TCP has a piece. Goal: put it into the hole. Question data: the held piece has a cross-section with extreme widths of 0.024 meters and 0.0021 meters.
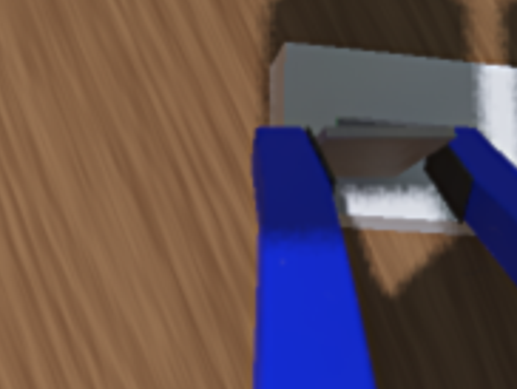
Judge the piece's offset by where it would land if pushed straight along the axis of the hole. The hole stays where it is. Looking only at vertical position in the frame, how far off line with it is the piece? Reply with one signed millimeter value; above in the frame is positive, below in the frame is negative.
-9 mm
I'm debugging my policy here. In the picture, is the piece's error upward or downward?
Downward
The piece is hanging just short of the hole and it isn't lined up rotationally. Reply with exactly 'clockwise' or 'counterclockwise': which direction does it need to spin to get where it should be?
clockwise
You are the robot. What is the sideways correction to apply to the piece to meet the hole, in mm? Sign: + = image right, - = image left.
+13 mm
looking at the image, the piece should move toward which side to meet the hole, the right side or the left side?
the right side
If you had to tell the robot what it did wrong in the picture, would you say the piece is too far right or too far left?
I'd say it's too far left.
